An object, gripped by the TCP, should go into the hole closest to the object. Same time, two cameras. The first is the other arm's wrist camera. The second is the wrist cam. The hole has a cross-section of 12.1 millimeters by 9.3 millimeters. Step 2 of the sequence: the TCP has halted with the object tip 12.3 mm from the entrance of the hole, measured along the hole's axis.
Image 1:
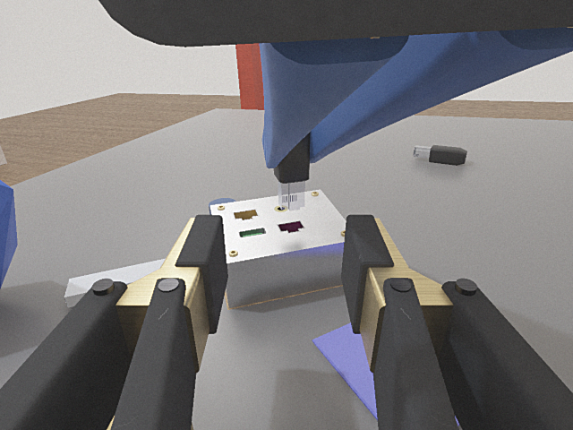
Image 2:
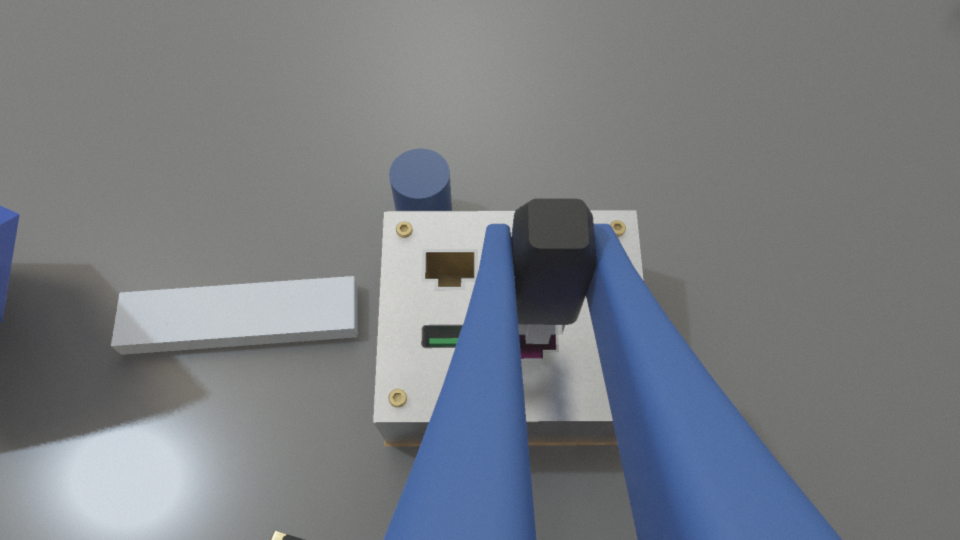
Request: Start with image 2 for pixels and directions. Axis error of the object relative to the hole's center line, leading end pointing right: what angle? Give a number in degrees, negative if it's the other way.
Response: 0

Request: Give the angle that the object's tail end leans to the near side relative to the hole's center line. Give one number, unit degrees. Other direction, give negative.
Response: -3

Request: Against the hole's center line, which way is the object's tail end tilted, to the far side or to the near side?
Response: far side

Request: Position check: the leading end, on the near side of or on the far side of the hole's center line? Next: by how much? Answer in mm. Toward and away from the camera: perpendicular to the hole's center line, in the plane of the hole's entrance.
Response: near side, 1 mm

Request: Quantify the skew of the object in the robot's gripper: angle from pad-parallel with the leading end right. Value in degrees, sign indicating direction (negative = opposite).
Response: -1

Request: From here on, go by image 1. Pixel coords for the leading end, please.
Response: (291, 205)

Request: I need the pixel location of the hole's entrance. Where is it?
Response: (290, 226)

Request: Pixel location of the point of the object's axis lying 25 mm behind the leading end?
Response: (291, 156)

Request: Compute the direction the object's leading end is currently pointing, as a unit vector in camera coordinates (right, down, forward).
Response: [0.02, 0.88, 0.47]

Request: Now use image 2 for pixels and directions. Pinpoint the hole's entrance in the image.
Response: (530, 335)

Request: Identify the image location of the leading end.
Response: (536, 321)

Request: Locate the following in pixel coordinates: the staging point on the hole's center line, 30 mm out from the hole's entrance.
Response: (539, 289)

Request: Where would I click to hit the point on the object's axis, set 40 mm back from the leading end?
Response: (554, 238)

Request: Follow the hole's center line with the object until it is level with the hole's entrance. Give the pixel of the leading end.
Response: (532, 338)

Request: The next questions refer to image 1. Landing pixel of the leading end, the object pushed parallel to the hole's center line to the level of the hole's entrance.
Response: (291, 226)
